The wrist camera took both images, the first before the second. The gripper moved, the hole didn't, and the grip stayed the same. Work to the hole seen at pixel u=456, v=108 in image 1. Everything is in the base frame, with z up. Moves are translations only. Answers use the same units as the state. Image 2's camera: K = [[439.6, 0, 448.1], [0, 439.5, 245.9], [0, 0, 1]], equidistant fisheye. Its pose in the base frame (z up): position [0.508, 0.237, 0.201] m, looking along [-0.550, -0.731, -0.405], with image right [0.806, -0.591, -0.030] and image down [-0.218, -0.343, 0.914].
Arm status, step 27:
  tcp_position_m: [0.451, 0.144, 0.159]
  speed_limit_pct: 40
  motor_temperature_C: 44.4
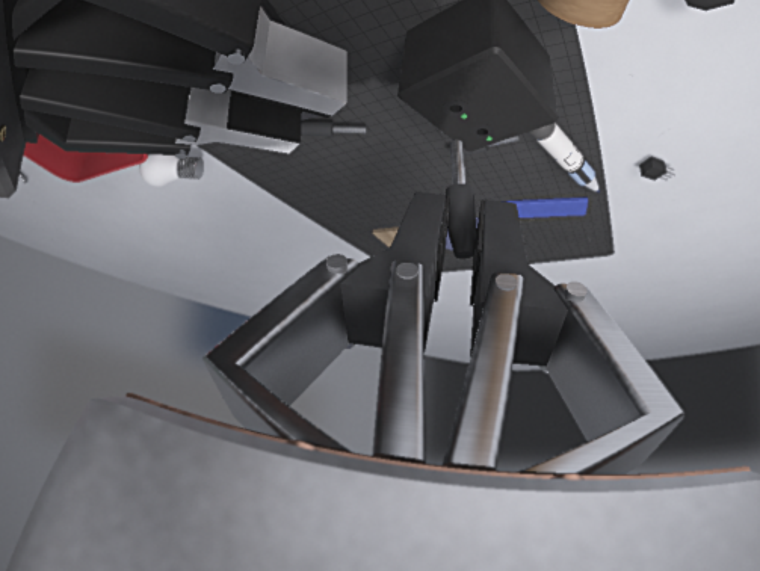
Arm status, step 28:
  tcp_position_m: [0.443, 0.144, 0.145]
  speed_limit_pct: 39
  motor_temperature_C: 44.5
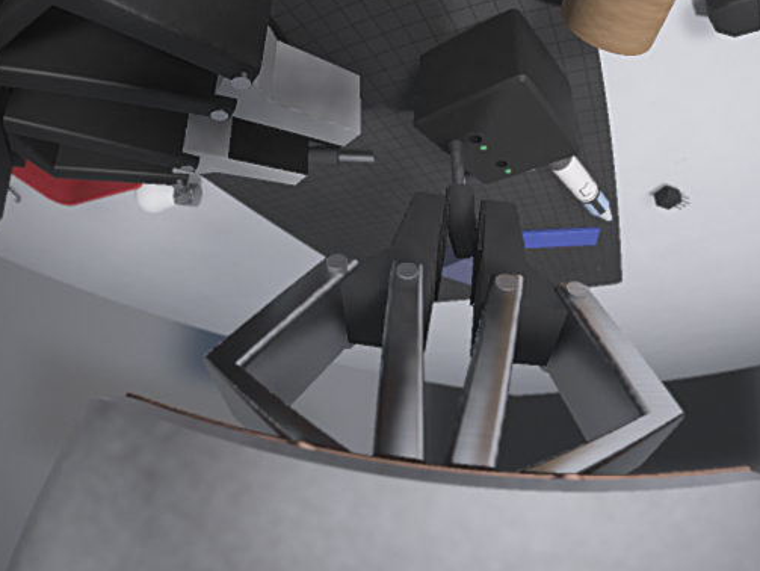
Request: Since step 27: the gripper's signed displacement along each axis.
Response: [-0.008, 0.000, -0.014]
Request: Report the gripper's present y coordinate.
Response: 0.144
